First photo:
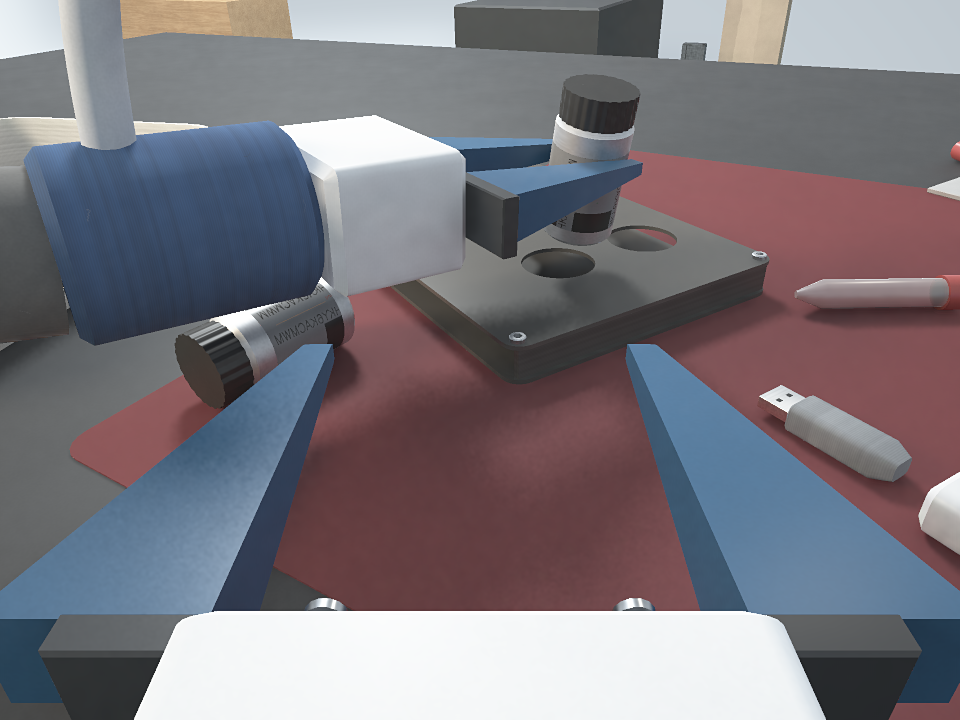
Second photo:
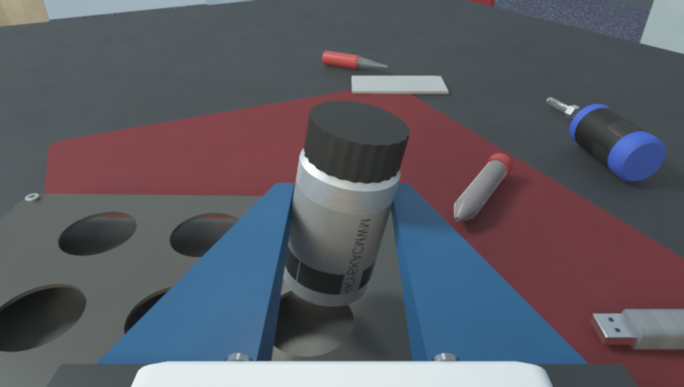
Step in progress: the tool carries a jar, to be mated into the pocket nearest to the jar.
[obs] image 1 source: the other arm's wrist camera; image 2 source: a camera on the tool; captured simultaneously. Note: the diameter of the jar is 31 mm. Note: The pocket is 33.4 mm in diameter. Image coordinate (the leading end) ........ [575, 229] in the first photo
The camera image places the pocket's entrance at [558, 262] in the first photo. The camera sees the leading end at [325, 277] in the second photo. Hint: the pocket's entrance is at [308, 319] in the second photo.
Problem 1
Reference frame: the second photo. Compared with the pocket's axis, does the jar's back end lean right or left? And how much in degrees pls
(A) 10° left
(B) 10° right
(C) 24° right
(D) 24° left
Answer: B
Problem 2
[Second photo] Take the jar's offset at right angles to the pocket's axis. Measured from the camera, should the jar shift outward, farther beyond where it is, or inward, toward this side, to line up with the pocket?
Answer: Inward
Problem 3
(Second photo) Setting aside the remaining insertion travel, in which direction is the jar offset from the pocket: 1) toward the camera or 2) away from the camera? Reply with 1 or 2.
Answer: 2
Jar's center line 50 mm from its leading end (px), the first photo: [596, 117]
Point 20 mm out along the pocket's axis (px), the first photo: [559, 220]
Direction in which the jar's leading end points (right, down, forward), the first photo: [-0.08, 0.76, 0.65]
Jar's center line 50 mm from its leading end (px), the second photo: [352, 155]
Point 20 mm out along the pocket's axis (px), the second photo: [306, 278]
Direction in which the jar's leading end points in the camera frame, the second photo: [-0.18, 0.83, 0.53]
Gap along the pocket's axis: 17 mm
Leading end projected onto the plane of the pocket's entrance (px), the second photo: [326, 311]
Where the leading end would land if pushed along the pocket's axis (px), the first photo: [573, 265]
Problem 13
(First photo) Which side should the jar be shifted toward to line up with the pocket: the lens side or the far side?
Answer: the far side
